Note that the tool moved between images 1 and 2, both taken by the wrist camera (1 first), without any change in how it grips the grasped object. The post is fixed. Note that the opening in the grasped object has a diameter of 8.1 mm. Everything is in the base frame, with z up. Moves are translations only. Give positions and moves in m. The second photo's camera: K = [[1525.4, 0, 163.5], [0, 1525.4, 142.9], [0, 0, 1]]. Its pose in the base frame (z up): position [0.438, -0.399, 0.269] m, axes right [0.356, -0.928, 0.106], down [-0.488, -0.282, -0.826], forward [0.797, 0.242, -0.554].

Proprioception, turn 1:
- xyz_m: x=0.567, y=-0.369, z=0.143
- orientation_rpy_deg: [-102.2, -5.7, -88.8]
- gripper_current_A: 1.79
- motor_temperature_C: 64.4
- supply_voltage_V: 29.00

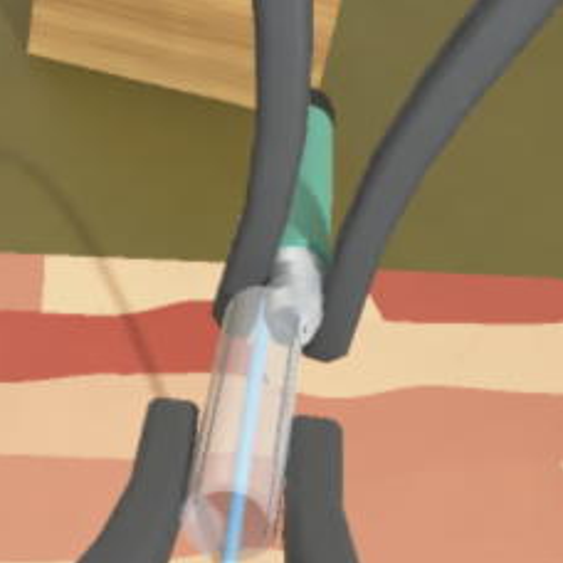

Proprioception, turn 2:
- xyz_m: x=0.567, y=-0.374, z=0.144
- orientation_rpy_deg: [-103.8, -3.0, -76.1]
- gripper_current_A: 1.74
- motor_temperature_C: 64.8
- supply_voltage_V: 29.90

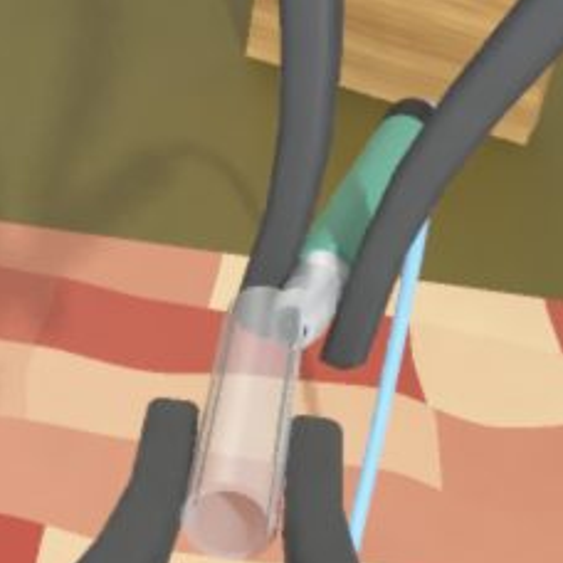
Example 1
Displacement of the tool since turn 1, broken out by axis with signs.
x=0.000, y=-0.005, z=0.001
